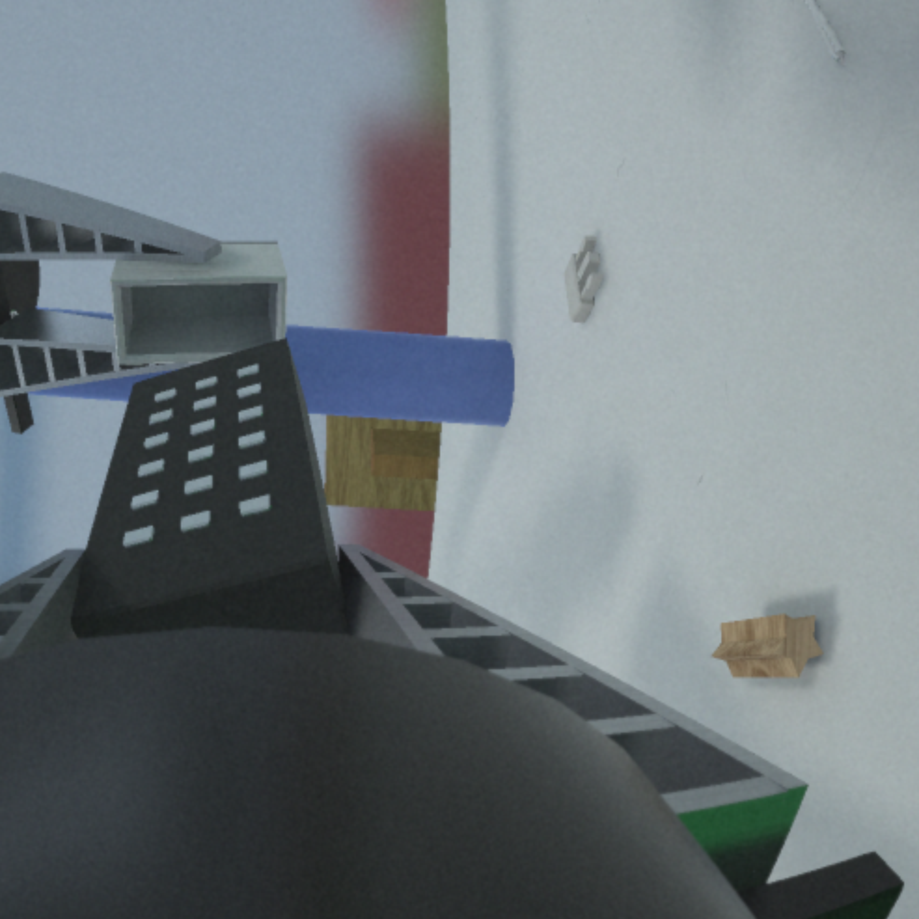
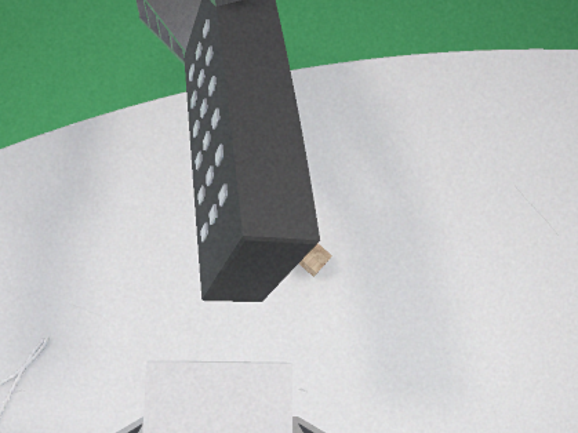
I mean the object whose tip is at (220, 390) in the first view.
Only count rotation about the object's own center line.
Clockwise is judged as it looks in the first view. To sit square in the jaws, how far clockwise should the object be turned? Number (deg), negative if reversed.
17
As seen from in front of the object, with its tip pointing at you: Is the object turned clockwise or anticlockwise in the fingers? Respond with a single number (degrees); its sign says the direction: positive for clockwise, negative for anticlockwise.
17
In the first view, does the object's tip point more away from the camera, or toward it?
Away
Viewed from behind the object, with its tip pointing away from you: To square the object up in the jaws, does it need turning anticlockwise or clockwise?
Clockwise
